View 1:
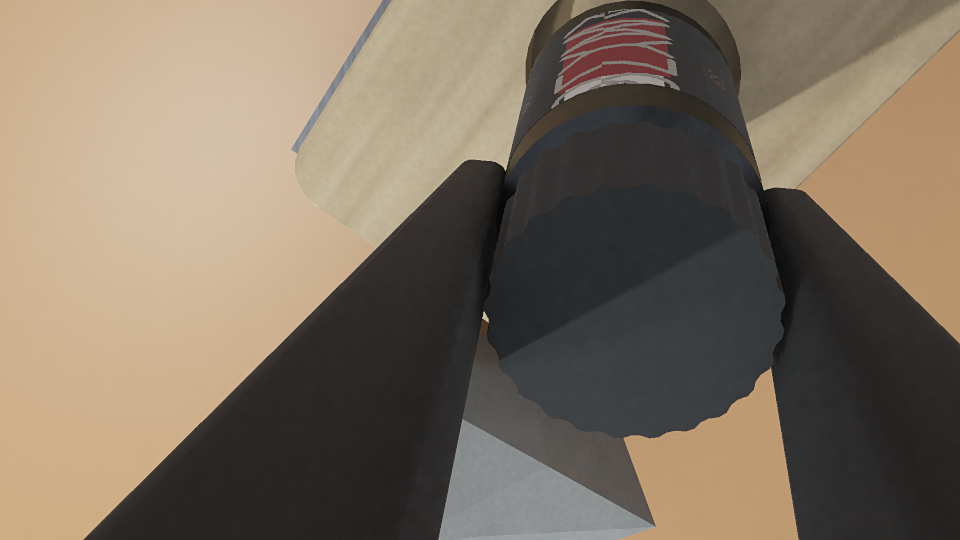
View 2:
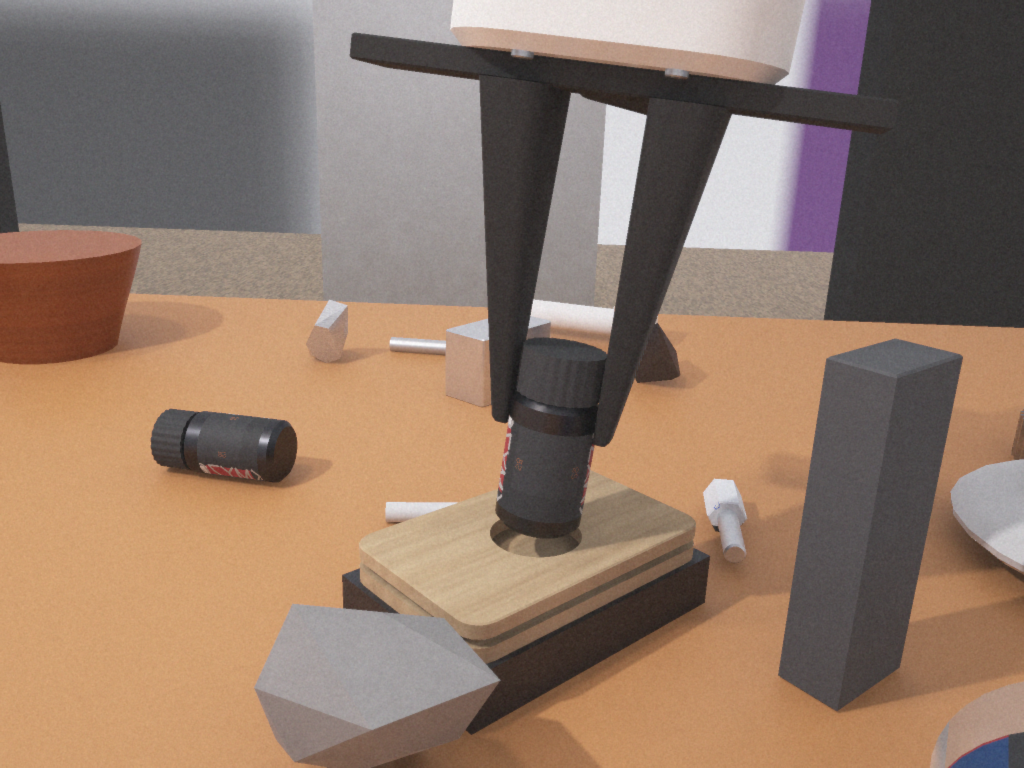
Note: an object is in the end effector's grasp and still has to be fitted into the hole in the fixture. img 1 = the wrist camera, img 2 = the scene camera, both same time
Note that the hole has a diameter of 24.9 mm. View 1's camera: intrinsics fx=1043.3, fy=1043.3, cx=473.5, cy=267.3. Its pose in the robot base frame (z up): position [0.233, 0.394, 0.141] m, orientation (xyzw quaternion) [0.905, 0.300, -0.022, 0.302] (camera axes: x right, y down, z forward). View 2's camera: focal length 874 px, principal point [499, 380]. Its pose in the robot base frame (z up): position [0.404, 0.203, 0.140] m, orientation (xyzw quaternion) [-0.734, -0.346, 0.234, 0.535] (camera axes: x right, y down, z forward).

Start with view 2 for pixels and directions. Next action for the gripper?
Swing the object's rear end 6 degrees left and 3 degrees closer to the camera, pivoting on its leading end. Move the object 0.7 mm farther from the camera. Then push it straight in.
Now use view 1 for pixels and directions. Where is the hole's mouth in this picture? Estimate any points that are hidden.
[630, 78]
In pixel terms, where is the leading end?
[628, 97]
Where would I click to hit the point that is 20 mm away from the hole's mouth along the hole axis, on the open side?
[611, 154]
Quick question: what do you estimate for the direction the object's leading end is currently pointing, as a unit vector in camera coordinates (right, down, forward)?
[0.12, -0.48, 0.87]
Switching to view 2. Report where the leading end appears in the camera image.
[536, 522]
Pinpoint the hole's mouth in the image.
[535, 533]
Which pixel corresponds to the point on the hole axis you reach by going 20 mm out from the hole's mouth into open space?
[538, 465]
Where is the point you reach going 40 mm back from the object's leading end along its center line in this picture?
[560, 379]
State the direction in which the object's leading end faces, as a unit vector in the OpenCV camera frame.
[-0.14, 0.95, 0.27]
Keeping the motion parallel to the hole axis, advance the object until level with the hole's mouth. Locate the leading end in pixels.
[535, 535]
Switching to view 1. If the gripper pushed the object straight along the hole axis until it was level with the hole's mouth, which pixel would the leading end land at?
[631, 83]
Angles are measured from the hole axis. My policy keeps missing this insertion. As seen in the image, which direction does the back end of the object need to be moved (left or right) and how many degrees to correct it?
Left, 5 degrees
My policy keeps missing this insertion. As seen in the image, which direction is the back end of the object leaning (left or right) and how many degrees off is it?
Right, 5 degrees
